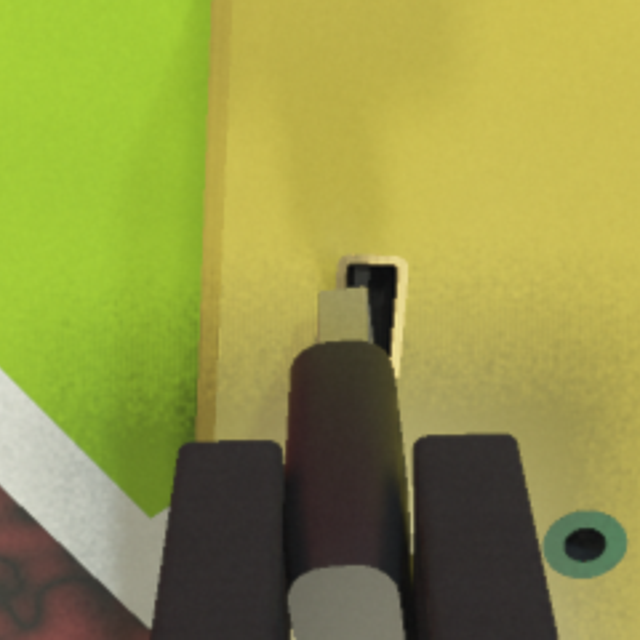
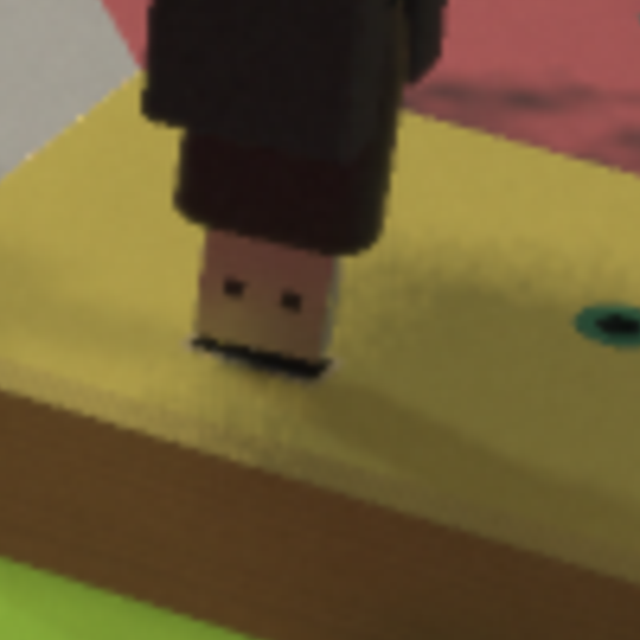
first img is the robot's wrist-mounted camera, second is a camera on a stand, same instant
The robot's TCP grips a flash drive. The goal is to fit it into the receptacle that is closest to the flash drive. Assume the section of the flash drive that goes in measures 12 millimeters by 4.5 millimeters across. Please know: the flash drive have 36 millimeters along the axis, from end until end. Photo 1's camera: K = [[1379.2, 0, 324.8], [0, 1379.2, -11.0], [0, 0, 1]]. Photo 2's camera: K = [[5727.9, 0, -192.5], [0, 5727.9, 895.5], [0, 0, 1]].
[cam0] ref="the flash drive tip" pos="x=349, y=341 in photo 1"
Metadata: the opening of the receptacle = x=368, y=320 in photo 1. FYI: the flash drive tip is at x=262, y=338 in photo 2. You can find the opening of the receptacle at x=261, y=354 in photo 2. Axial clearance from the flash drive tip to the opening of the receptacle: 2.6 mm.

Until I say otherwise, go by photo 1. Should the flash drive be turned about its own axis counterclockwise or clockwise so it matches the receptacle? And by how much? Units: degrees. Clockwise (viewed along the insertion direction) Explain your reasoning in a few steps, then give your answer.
Across its tip, its midline runs from x=325, y=344 to x=373, y=339
Matched to the receptacle, that would run from x=324, y=340 to x=373, y=343
So it's rolled about 10° counterclockwise
=> clockwise, 10°
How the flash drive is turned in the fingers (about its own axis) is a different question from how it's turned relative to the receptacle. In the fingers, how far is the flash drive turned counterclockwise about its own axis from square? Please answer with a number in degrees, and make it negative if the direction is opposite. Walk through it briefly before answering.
Across its tip, its midline runs from x=325, y=344 to x=373, y=339
Square in the fingers, that would run from x=324, y=342 to x=373, y=341
So it's rolled about 5° counterclockwise
=> +5
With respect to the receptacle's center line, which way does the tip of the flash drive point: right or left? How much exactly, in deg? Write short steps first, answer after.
Tip at x=349, y=341
30 mm back along its center line: x=351, y=592
If it were straight, that would be at x=360, y=580
The difference has a component of 10.1 px left
At about 13.76 px/mm, that's 10.1 / 13.76 = 0.7 mm
Its rear end leans asin(0.7 / 30) = 1° that way, so its tip points right
=> right, 1°
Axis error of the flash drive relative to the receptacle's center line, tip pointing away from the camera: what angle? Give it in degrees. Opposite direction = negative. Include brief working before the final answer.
Tip at x=349, y=341
30 mm back along its center line: x=351, y=592
If it were straight, that would be at x=360, y=580
The difference has a component of 11.6 px away from the camera
At about 10.95 px/mm, that's 11.6 / 10.95 = 1.1 mm
Its rear end leans asin(1.1 / 30) = 2° that way, so its tip points towards the camera
=> -2
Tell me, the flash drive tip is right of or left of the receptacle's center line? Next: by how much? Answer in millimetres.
left, 1.9 mm
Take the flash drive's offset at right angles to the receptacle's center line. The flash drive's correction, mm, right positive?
1.9 mm
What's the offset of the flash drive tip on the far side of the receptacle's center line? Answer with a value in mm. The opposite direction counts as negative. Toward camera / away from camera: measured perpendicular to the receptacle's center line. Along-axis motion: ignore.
+0.5
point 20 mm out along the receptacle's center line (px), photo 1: x=378, y=459
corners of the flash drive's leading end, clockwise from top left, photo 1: x=317, y=289, x=366, y=285, x=379, y=392, x=332, y=396
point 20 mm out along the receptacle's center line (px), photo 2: x=281, y=154
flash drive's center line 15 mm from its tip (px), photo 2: x=281, y=191
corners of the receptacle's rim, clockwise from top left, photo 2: x=187, y=346, x=211, y=325, x=335, y=361, x=311, y=383
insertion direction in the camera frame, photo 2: [-0.05, 0.83, 0.55]
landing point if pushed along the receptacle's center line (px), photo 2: x=259, y=364
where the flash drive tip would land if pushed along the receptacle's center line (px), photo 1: x=348, y=326
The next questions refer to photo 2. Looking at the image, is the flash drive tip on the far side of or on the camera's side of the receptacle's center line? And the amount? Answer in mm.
camera's side, 2.0 mm
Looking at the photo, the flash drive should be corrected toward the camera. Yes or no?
No
